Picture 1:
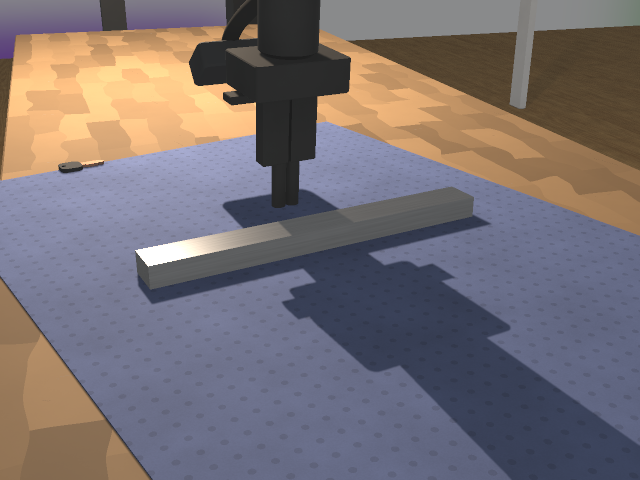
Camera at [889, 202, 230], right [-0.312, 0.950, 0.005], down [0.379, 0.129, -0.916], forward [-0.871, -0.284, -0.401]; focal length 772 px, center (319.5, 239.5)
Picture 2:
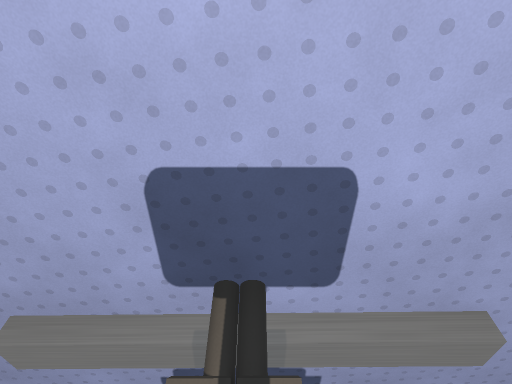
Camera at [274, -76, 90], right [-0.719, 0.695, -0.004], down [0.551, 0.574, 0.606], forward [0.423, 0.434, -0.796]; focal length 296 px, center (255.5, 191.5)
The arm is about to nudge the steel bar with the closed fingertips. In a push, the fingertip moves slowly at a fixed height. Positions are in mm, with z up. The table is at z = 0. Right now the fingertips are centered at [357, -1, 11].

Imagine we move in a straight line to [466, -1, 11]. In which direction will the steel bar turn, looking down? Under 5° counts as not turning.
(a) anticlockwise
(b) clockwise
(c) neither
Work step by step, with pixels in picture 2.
The push goes from [239, 286] to [112, 362].
In picture 2, it goes mostly left.
The center of mass is at [245, 340]. Projected to the push's height, it's at [245, 346].
The push's line passes above the center of mass.
Pushing left, above the center of mass, turns it counterclockwise.
Answer: a

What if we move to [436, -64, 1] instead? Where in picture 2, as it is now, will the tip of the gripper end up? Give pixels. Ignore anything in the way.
[35, 277]

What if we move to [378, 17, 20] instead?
[235, 336]

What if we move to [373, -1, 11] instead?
[215, 300]

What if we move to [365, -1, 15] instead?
[226, 300]

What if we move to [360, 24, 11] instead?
[273, 310]

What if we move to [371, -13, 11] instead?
[196, 287]
